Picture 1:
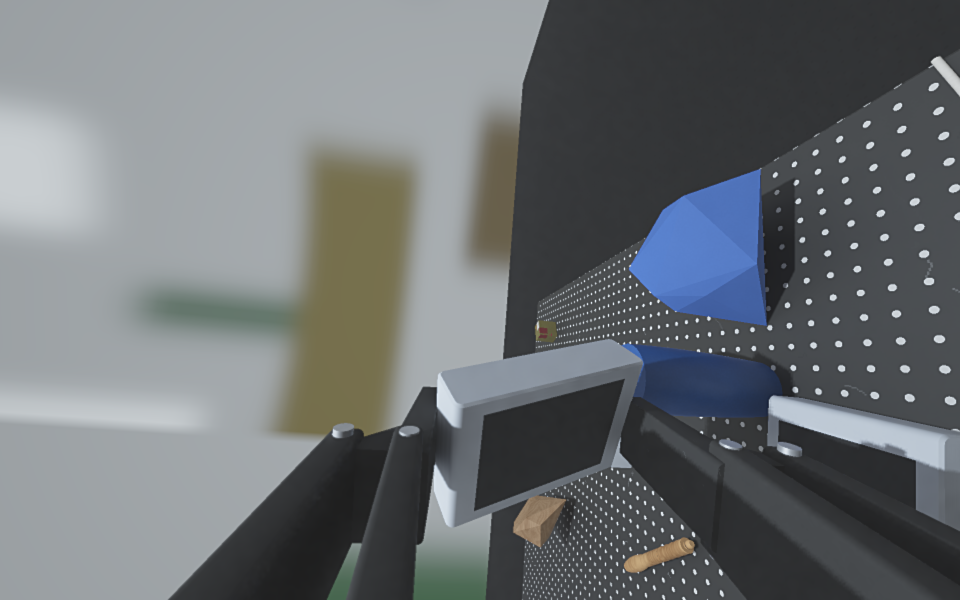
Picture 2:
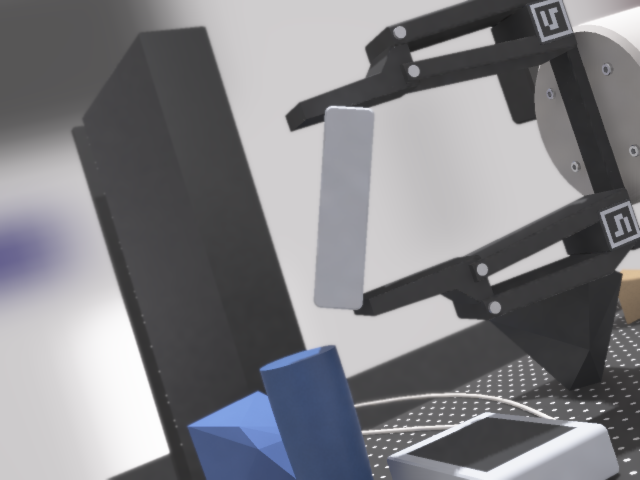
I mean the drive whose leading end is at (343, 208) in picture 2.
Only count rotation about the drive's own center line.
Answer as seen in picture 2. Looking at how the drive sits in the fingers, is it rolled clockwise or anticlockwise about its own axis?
clockwise
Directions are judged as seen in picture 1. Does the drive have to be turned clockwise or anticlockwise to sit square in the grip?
clockwise
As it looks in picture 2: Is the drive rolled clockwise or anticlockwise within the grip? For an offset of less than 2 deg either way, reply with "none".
clockwise
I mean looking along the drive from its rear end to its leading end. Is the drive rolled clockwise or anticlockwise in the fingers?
anticlockwise
